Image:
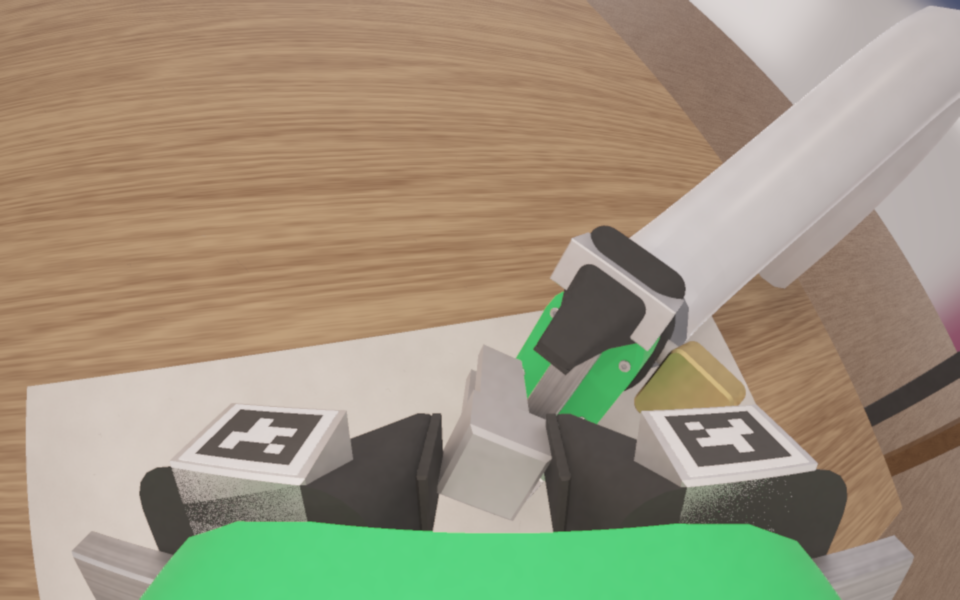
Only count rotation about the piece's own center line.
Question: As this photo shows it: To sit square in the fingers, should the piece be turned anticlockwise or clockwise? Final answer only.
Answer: anticlockwise
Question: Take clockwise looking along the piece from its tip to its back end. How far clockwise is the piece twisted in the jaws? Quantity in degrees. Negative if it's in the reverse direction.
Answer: -25
